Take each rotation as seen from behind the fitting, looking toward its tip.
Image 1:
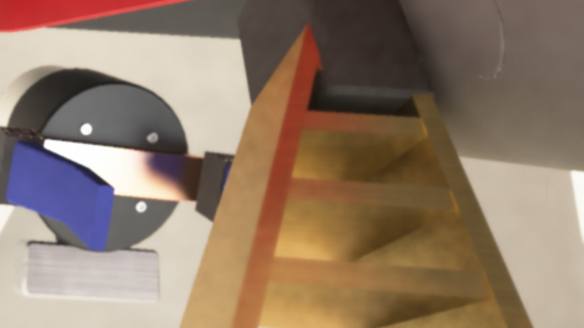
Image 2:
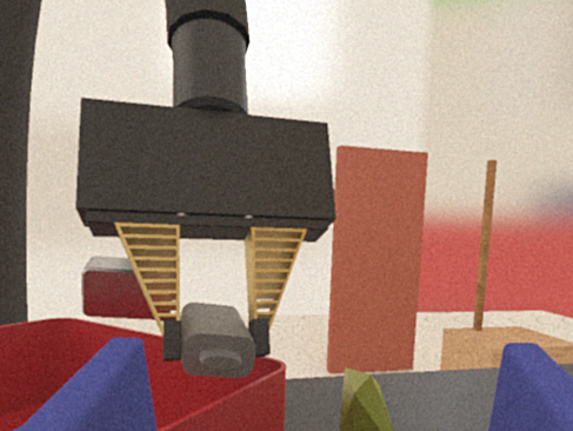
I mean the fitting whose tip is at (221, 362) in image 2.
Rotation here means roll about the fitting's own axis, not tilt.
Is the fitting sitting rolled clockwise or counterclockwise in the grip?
Counterclockwise

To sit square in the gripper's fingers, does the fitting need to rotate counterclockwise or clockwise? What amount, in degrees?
7° clockwise

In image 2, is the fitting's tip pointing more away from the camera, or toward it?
Toward
